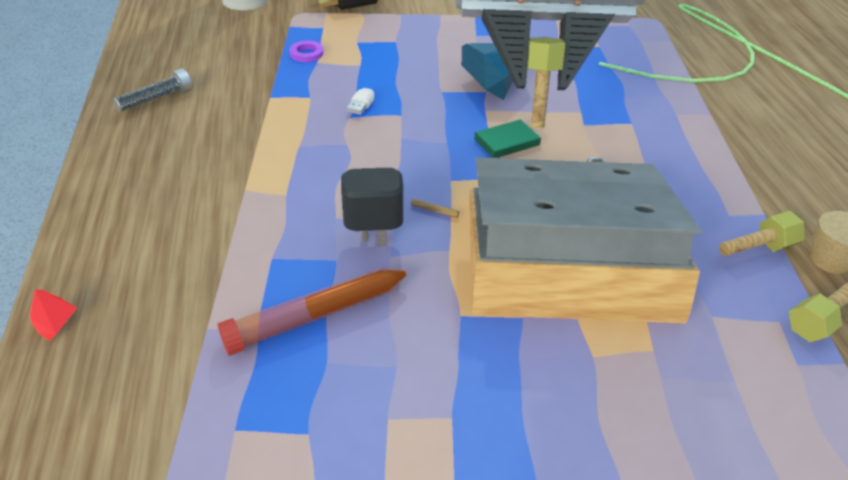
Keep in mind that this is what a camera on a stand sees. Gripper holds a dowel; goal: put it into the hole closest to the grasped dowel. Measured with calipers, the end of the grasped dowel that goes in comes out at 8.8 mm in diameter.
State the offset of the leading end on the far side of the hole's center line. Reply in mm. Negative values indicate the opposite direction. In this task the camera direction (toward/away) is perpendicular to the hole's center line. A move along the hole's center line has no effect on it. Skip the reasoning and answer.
+1

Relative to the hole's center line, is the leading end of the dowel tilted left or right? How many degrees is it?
0.0°

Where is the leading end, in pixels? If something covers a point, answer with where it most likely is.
x=537, y=126

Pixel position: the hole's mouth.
x=533, y=167

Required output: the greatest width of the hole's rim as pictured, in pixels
17 px

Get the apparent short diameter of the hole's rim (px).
6 px

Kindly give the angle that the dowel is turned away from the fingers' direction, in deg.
21.8°

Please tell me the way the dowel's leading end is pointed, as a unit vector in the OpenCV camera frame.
[-0.03, 0.89, 0.45]

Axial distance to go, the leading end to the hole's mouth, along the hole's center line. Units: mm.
28 mm

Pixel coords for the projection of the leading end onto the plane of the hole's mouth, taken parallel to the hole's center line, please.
x=533, y=167

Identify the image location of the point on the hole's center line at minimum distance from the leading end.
x=537, y=127

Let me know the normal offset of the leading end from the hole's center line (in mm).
1 mm
